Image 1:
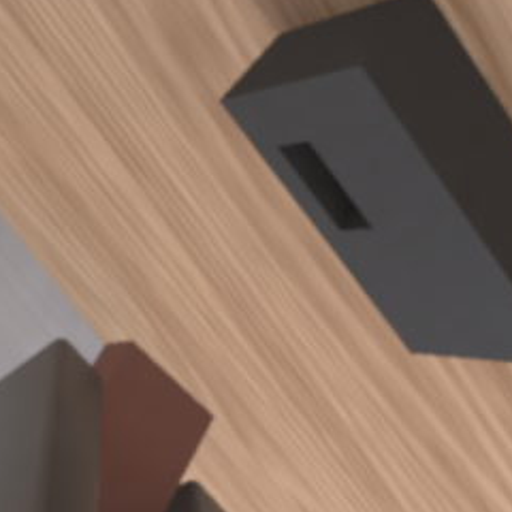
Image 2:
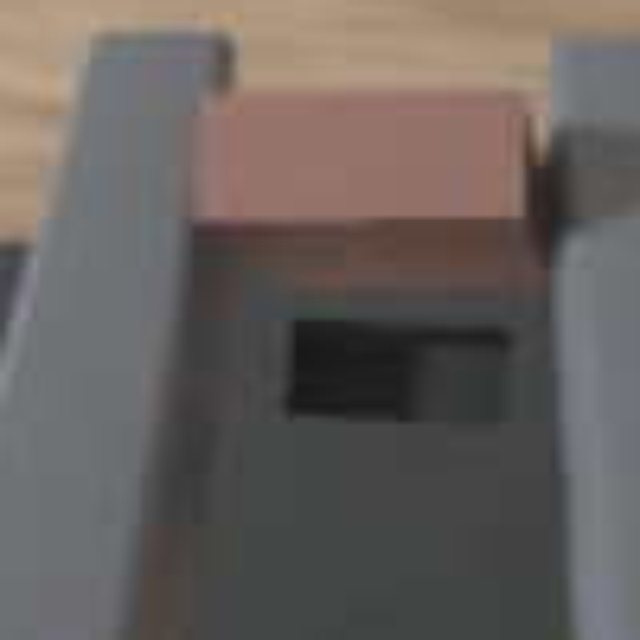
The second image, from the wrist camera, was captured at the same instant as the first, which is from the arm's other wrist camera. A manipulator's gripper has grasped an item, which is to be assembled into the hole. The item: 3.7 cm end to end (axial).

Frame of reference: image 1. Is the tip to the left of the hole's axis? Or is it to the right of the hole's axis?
Left
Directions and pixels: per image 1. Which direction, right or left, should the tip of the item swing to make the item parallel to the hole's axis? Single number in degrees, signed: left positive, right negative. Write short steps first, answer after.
Tip at [160, 379]
10 mm back along its center line: [128, 435]
If it were straight, that would be at [119, 431]
The difference has a component of 9.8 px right
At about 6.91 px/mm, that's 9.8 / 6.91 = 1.4 mm
Its back end leans asin(1.4 / 10) = 8° that way, so its tip points left
Answer: -8
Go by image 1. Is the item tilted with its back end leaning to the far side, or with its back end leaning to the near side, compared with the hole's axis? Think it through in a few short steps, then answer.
Tip at [160, 379]
10 mm back along its center line: [128, 435]
If it were straight, that would be at [119, 431]
The difference has a component of 1.5 px to the near side
At about 1.72 px/mm, that's 1.5 / 1.72 = 0.9 mm
Its back end leans asin(0.9 / 10) = 5° that way, so its tip points to the far side
Answer: Near side
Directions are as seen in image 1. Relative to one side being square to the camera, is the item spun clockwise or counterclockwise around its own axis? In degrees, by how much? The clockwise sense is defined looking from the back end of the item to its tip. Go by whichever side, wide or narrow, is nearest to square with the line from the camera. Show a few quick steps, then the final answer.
Across its tip, its midline runs from [118, 341] to [200, 416]
Square to the camera, that would run from [107, 348] to [213, 411]
So it's rolled about 29° clockwise
Answer: 29° clockwise
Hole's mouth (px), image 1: [324, 187]
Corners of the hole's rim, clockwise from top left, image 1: [276, 146], [308, 141], [373, 228], [339, 230]
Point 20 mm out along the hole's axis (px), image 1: [259, 270]
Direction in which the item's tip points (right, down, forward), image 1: [0.48, -0.72, 0.51]
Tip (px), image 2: [419, 235]
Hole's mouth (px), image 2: [400, 371]
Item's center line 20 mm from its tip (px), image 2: [390, 196]
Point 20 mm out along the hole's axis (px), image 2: [398, 318]
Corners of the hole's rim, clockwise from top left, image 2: [292, 318], [513, 328], [510, 426], [284, 415]
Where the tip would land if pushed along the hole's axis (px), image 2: [419, 372]
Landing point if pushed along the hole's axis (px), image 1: [319, 180]
